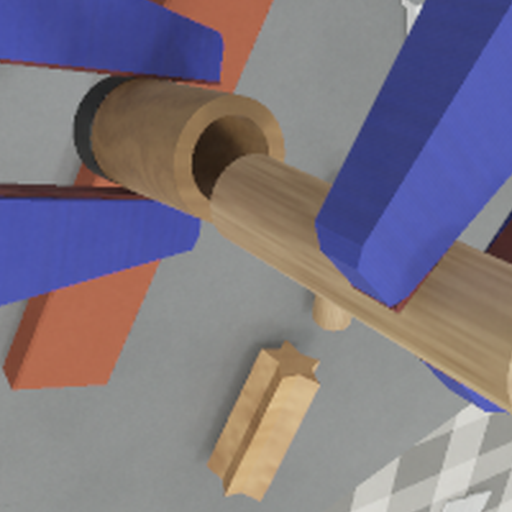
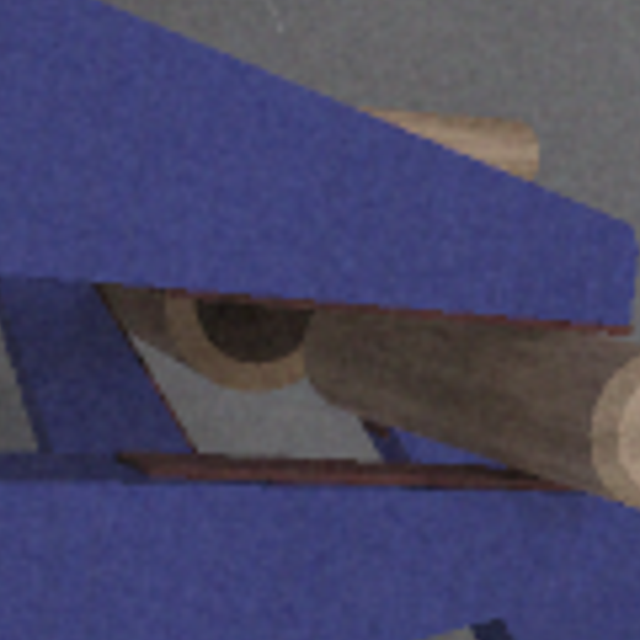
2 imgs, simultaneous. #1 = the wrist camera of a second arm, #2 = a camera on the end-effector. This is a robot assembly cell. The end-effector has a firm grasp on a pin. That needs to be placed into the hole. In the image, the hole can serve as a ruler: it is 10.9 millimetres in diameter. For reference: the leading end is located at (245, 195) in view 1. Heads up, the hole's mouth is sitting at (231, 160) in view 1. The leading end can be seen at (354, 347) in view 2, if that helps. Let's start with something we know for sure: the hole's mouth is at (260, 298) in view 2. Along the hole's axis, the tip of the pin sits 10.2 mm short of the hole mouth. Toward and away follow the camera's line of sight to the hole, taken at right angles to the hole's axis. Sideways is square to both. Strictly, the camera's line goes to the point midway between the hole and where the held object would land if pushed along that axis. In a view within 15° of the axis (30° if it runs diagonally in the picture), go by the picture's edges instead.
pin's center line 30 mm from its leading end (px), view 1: (435, 296)
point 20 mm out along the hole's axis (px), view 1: (335, 191)
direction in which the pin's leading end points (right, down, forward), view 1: [-0.51, -0.18, 0.84]
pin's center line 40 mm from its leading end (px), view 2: (634, 423)
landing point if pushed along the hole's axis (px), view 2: (309, 327)
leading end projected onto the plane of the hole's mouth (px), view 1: (197, 178)
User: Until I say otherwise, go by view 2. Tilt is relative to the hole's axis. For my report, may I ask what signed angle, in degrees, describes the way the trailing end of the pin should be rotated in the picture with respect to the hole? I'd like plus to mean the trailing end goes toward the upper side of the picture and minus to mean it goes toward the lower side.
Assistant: -4°
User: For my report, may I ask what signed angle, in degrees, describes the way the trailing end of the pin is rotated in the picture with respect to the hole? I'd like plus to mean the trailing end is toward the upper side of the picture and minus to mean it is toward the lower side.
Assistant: +4°
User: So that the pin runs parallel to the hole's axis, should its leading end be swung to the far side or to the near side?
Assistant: far side
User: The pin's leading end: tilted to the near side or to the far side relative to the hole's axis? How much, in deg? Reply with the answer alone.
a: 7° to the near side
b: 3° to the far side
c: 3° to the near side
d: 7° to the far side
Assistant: c
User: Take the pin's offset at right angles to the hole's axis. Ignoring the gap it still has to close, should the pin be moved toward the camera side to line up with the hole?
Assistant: Yes
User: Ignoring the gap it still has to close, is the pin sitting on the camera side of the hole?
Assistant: No
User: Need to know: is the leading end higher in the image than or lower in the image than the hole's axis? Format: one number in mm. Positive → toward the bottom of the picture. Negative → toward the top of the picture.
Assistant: 0.5
